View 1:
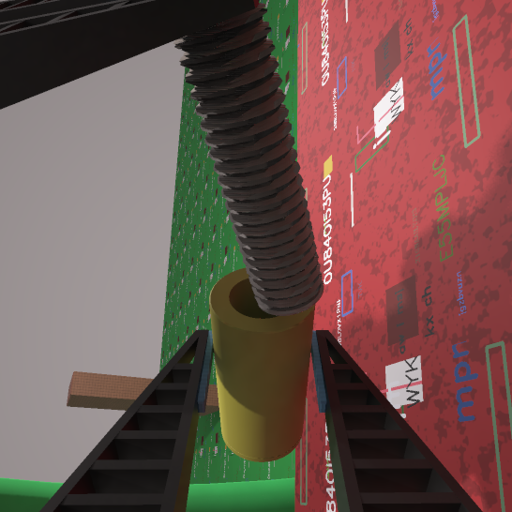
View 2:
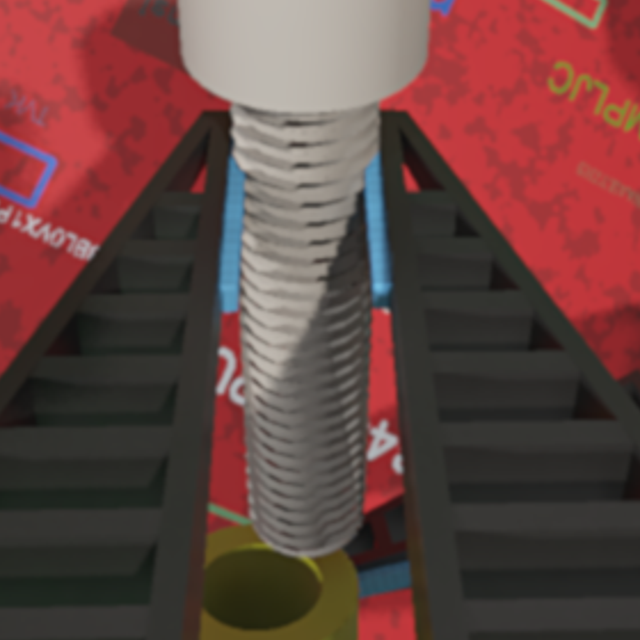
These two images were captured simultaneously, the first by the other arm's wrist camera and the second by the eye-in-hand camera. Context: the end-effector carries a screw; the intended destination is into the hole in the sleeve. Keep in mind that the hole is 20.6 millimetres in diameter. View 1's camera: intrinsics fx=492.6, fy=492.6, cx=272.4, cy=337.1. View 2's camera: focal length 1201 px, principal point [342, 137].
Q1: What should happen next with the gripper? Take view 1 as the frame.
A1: Tilt the screw's back end 14° right, pivoting on its tip. Move the screw 8.3 mm left and 8.7 mm away from the camera. Then slide it straight in.
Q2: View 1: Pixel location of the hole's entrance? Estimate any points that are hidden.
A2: [262, 296]
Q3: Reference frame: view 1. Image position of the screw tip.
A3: [290, 294]
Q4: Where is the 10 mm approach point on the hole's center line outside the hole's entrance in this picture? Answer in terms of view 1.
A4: [262, 269]
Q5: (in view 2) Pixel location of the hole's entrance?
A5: [259, 585]
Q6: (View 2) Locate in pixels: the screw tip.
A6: [307, 510]
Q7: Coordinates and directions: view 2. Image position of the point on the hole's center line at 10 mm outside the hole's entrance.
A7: [259, 535]
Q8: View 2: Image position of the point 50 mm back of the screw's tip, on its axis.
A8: [306, 288]
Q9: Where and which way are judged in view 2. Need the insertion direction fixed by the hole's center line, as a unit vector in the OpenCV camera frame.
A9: [-0.01, 0.94, 0.35]
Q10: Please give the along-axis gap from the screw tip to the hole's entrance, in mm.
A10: 7.9 mm
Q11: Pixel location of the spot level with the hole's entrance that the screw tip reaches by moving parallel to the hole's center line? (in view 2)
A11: [307, 548]
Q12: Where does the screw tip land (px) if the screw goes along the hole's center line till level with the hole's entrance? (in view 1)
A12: [289, 315]
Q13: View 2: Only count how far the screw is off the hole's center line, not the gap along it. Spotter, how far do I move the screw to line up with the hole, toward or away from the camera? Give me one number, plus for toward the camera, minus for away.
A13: +9.0 mm
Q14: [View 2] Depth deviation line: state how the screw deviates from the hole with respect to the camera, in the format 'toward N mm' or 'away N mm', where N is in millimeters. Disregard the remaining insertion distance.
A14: away 9.0 mm
